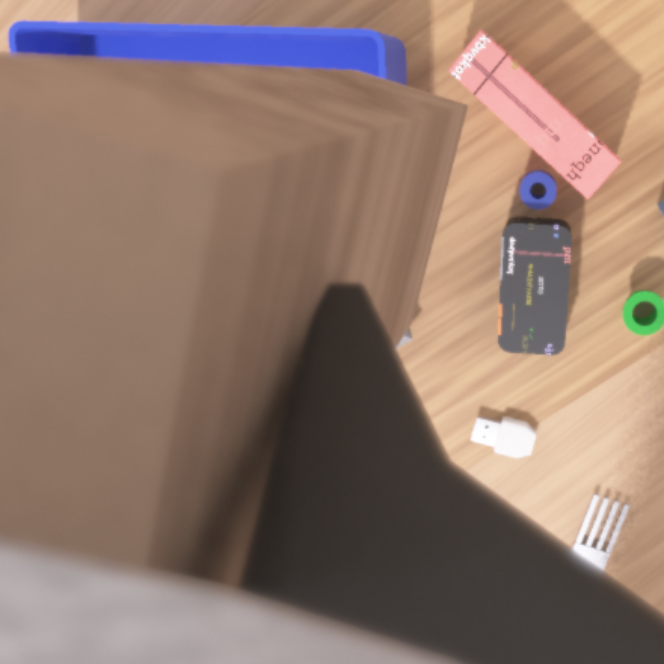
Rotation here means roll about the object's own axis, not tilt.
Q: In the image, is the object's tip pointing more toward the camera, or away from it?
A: away

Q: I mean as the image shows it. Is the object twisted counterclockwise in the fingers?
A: no
